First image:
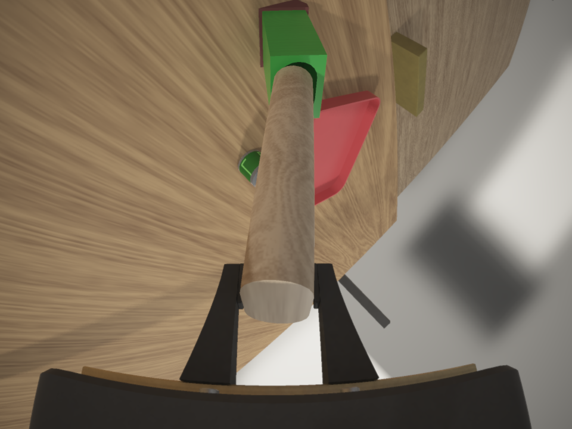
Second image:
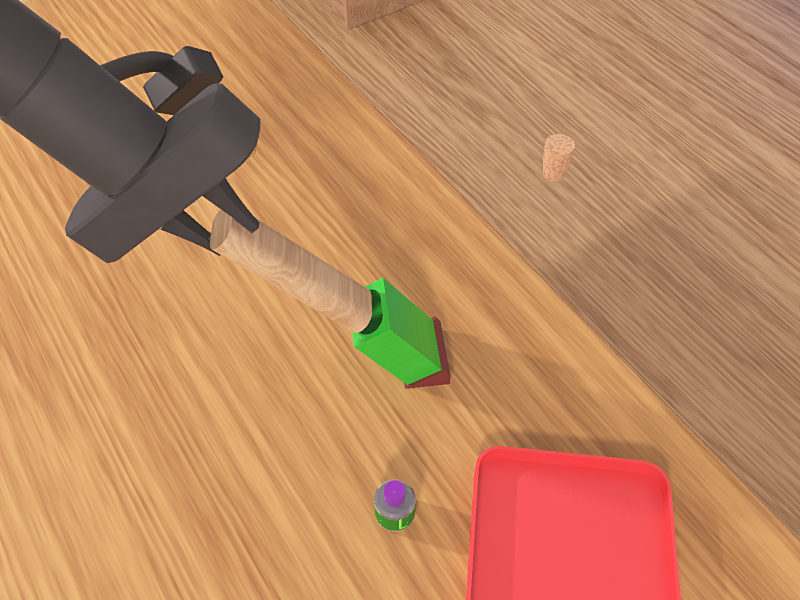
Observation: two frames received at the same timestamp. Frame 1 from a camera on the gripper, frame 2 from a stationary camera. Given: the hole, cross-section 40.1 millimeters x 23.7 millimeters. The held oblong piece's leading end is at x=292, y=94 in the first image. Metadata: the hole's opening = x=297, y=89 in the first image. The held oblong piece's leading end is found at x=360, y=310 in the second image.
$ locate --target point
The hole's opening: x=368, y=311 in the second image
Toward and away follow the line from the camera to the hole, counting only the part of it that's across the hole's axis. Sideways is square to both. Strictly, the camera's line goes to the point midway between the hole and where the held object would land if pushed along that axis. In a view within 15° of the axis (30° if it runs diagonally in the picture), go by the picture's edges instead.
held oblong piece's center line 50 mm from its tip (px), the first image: x=288, y=147
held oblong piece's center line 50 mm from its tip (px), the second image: x=311, y=280
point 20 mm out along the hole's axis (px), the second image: x=353, y=299
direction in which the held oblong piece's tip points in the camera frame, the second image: [0.69, 0.44, 0.58]
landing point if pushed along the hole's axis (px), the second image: x=364, y=313
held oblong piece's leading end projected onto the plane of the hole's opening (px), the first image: x=291, y=89
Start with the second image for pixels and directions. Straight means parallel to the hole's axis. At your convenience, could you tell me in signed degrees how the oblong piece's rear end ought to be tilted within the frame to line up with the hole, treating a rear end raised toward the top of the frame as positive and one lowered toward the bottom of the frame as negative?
+5.4°
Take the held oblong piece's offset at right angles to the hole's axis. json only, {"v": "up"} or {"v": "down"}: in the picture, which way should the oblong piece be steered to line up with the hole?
{"v": "up"}
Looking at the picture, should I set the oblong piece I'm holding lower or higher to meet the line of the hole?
higher
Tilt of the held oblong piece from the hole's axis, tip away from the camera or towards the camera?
towards
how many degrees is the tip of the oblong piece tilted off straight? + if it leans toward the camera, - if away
+10.0°
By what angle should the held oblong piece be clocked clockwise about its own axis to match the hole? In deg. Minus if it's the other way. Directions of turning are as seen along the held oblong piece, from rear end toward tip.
-0.4
